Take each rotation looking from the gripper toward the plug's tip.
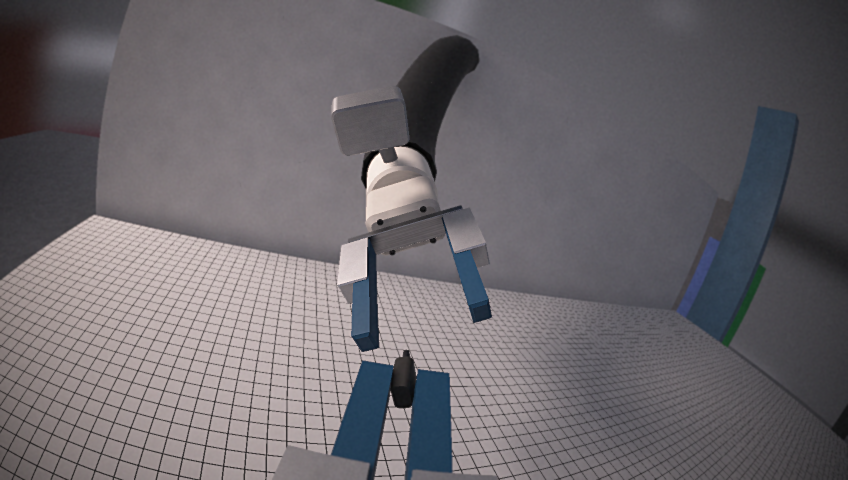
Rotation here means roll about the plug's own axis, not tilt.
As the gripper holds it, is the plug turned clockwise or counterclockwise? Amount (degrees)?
15° counterclockwise
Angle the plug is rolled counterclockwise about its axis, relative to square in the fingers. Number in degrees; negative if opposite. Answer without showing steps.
15
